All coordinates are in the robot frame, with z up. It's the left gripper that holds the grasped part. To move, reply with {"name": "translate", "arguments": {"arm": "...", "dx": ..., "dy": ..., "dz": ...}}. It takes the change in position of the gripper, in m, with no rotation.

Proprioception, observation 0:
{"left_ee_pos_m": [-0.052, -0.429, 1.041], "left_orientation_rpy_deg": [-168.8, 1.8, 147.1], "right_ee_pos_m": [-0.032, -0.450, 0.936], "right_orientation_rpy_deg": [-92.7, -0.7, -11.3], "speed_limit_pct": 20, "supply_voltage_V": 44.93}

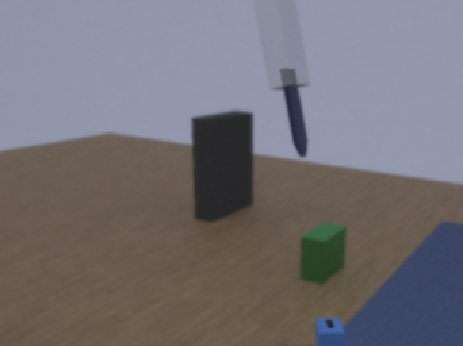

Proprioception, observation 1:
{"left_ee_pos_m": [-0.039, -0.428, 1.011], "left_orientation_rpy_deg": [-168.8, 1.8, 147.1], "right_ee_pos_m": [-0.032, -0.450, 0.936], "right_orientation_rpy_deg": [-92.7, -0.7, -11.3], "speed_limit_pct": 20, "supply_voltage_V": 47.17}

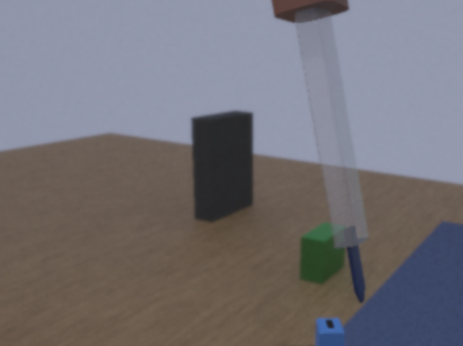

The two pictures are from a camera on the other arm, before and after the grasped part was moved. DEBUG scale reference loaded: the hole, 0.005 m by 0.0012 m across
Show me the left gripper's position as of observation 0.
[-0.052, -0.429, 1.041]
